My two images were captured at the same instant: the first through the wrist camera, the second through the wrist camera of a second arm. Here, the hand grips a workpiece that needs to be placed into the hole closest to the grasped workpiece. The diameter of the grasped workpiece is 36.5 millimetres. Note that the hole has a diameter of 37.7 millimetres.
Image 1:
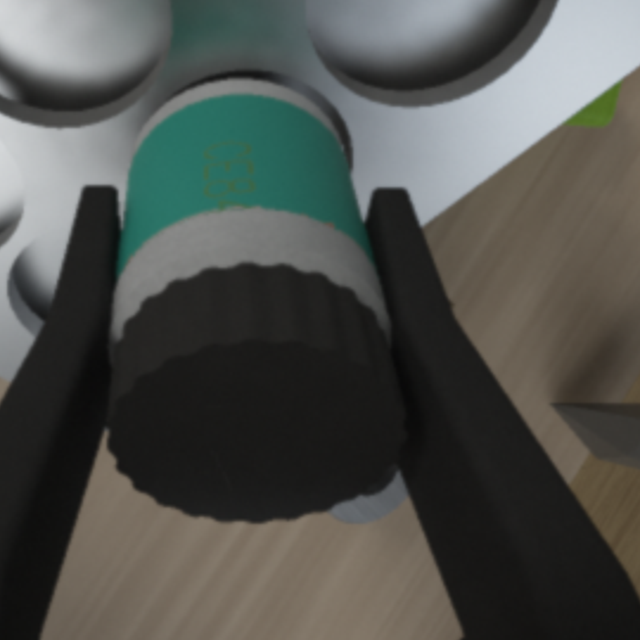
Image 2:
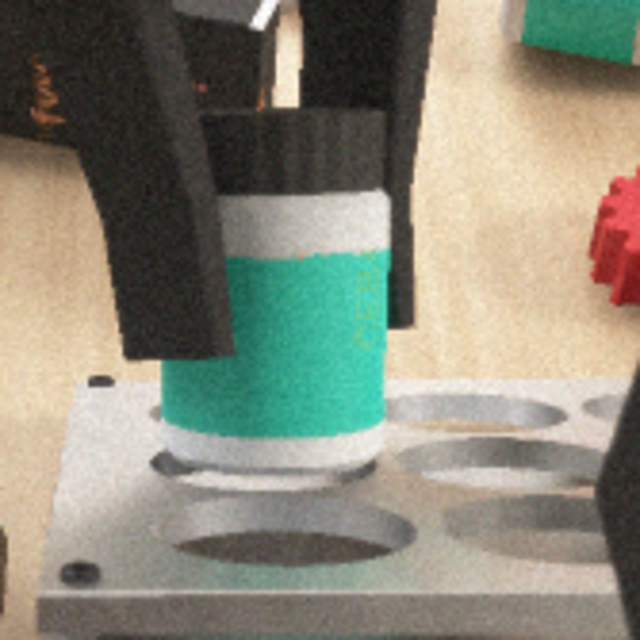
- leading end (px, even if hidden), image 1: (236, 169)
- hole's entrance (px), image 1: (243, 168)
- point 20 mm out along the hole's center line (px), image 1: (250, 241)
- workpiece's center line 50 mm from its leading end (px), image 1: (252, 401)
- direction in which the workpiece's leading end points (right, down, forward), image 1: [0.01, -0.63, 0.78]
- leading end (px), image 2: (271, 454)
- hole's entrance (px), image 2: (263, 462)
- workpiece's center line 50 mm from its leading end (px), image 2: (274, 149)
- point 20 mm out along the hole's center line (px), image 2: (264, 343)
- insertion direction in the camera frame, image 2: [0.01, 0.98, 0.19]
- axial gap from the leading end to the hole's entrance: 1.3 mm
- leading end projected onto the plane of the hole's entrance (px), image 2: (271, 461)
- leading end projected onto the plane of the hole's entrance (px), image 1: (236, 165)
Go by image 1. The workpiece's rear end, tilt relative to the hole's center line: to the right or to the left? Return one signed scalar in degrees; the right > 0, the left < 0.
0
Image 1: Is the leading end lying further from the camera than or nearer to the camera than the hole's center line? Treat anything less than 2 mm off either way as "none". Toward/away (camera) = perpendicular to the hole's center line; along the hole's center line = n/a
none
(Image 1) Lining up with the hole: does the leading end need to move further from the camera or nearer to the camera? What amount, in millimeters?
further, 0.7 mm
